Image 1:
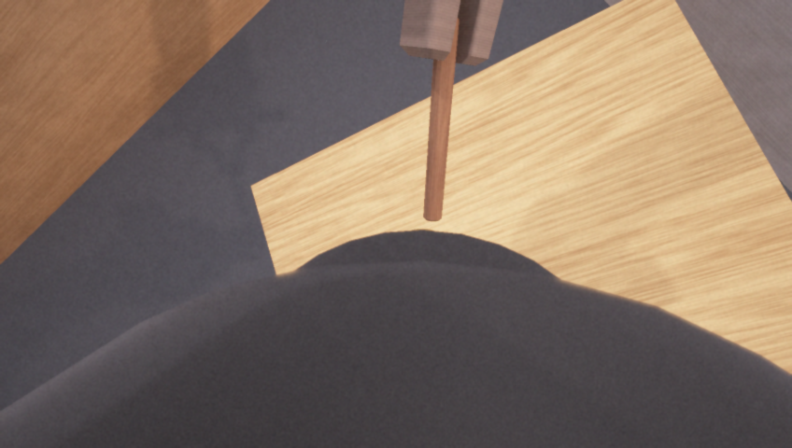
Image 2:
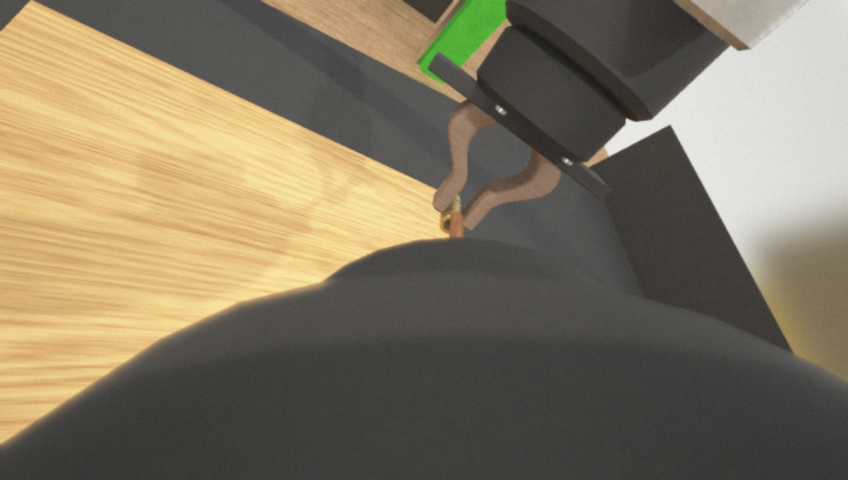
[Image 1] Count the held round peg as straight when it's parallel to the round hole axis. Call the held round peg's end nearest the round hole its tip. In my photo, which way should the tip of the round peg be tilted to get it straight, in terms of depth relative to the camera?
Toward the camera
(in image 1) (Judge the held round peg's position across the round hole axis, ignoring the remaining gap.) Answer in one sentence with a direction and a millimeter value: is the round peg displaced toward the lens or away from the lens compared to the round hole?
It is displaced 9 mm toward the lens.
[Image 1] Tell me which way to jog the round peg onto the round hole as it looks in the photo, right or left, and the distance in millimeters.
Left, 3 millimeters
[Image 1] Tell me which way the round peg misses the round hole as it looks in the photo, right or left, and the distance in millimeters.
Right, 3 millimeters
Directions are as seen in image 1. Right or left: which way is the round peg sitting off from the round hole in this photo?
right
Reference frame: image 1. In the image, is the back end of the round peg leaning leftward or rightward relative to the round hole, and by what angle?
Rightward, 3°
